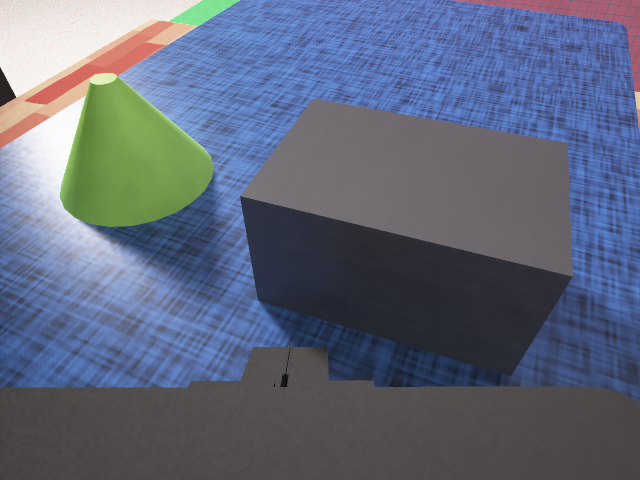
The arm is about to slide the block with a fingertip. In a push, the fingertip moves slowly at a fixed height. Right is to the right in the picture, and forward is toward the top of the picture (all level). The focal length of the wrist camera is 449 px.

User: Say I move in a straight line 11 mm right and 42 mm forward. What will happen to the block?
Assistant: It slides, and turns clockwise by about 15° (seen from above).

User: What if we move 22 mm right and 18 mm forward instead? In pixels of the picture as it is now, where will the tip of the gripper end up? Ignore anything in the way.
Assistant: (356, 321)
